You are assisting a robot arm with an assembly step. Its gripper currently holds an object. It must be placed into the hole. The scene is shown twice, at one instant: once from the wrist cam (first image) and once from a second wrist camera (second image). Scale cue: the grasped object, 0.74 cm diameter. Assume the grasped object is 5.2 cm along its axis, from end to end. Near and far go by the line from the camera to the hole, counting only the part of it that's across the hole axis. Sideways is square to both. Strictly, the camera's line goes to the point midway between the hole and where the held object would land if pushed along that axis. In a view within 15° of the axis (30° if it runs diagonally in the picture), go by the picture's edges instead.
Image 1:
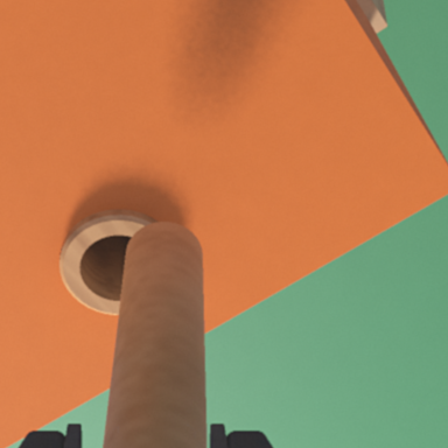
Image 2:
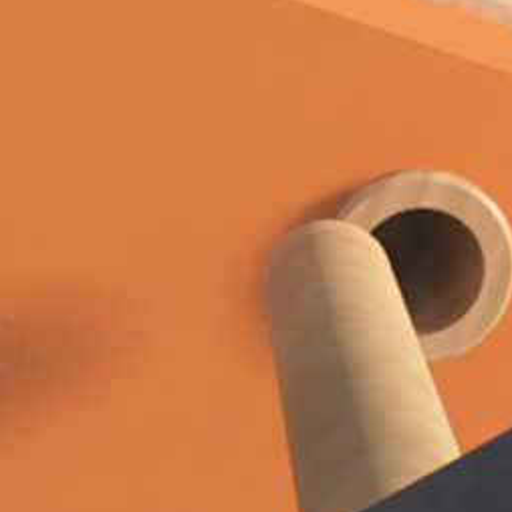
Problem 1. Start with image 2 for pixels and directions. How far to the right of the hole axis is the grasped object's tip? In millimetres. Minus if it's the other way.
-5
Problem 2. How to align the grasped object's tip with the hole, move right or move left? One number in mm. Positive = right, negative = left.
5
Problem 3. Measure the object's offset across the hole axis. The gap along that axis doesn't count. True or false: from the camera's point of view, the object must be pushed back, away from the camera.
True
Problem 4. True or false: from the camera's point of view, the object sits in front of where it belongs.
True
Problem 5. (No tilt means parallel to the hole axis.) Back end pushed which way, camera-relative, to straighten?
Toward the camera.
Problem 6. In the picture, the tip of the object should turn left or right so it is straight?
left
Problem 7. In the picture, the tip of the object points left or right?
right
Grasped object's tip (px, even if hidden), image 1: [164, 252]
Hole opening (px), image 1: [119, 268]
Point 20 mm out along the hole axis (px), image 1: [114, 398]
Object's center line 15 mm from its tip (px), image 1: [160, 338]
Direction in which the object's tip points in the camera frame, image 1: [0.04, -0.52, 0.86]
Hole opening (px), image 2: [419, 272]
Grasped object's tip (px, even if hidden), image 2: [324, 276]
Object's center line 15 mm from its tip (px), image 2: [353, 384]
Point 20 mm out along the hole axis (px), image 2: [494, 387]
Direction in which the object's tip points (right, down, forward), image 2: [-0.15, -0.33, 0.93]
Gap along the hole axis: 4 mm
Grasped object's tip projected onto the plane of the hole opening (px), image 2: [316, 257]
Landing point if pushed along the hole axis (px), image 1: [164, 230]
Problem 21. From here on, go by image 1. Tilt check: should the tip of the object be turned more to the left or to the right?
left
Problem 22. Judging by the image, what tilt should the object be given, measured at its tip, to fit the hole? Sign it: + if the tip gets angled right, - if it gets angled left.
-2°
